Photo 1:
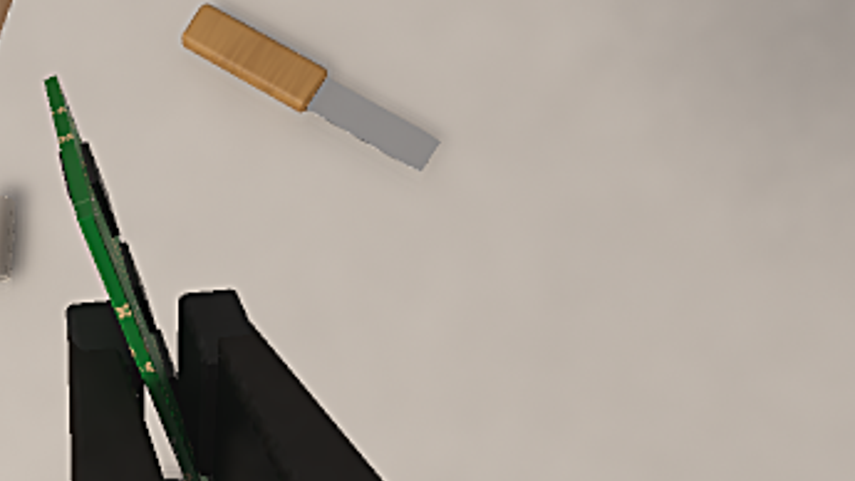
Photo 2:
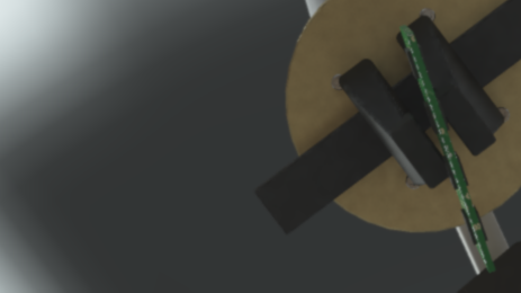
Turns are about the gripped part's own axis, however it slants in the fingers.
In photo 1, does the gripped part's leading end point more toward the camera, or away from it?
away
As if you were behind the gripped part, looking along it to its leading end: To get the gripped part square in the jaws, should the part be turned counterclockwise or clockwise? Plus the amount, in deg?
18° clockwise
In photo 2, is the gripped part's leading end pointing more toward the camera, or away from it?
toward
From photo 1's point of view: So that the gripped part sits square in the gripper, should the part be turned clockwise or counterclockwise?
clockwise
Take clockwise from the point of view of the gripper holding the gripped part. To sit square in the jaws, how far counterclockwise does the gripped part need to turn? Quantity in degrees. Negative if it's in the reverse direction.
-18
